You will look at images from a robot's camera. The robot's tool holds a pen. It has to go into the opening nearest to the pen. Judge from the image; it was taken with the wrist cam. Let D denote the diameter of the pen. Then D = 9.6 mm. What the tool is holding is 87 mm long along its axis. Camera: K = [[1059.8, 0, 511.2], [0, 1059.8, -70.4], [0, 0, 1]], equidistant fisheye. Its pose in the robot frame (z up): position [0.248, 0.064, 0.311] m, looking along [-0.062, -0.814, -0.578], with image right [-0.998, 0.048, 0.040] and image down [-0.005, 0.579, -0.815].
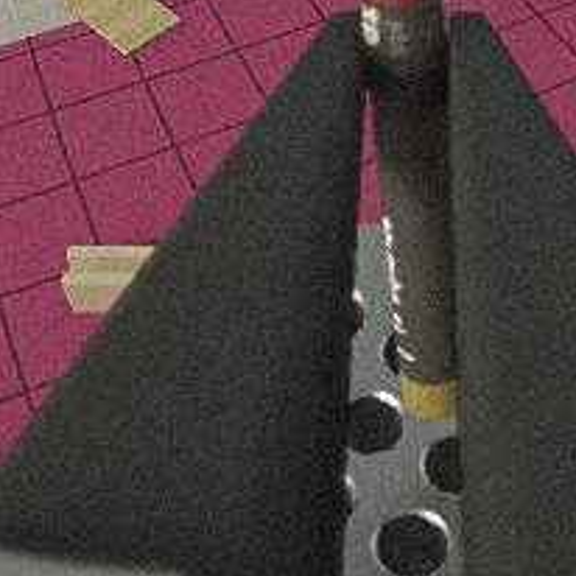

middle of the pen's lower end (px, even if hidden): (436, 400)
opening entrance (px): (458, 462)
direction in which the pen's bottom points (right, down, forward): [0.02, 0.91, 0.41]
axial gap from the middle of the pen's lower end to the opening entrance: 21 mm
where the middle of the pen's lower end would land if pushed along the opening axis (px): (438, 461)
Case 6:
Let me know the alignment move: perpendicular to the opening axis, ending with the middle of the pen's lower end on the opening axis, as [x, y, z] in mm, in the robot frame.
[-3.2, 0.2, 0.0]
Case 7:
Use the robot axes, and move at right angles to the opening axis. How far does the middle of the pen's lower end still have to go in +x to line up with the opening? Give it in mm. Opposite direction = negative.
-3
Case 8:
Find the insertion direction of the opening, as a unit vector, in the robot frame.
[0.00, 0.00, -1.00]
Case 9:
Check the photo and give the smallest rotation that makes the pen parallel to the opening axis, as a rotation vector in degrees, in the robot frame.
[-11, -3, 0]
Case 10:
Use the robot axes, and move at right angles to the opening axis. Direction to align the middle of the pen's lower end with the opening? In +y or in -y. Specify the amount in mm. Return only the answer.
0 mm
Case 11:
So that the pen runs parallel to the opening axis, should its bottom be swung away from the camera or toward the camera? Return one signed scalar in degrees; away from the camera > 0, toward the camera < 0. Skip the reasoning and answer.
11
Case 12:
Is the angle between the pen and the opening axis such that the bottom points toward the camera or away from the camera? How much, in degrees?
toward, 11°
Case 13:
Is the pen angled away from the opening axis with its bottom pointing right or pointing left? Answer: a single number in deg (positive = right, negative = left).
3
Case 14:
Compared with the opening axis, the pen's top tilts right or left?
left
